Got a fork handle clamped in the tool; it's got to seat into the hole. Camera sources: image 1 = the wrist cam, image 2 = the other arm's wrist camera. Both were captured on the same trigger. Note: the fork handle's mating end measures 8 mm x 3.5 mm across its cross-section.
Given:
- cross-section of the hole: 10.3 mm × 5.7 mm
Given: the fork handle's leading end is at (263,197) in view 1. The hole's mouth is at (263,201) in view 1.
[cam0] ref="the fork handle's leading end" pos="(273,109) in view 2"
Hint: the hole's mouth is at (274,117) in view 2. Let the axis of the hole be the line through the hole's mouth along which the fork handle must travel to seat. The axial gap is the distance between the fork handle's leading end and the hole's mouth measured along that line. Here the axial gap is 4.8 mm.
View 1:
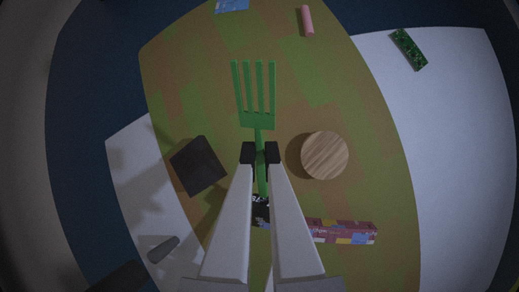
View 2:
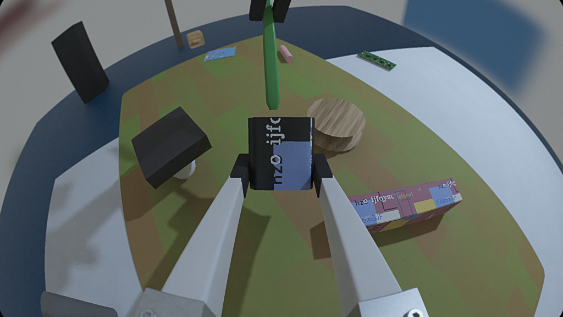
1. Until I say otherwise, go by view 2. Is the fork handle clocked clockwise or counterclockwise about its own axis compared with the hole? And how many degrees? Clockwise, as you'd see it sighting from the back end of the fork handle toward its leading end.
Unclear from this view: probably between 23.0 deg clockwise and 6.0 deg counterclockwise. A closer look or another angle would help.
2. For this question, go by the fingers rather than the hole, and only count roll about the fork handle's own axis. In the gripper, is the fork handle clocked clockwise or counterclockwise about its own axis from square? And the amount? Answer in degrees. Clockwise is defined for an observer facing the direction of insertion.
Unclear from this view: probably between 24.0 deg clockwise and 6.0 deg counterclockwise. I'd look again from closer, or from another side.
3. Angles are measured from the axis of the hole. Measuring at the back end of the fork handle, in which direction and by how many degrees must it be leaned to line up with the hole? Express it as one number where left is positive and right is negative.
-3.6°
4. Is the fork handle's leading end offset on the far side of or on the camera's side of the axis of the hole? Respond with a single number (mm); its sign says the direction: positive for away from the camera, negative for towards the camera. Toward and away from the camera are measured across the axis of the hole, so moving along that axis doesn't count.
2
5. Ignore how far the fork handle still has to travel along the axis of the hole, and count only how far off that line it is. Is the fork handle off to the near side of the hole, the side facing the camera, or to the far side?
far
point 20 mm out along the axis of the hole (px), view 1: (264,192)
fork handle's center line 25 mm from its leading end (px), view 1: (262,183)
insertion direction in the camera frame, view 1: [-0.01, 0.64, 0.77]
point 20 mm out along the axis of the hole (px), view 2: (274,83)
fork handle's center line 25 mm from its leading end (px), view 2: (271,67)
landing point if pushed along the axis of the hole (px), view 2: (273,118)
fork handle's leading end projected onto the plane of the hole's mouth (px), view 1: (263,199)
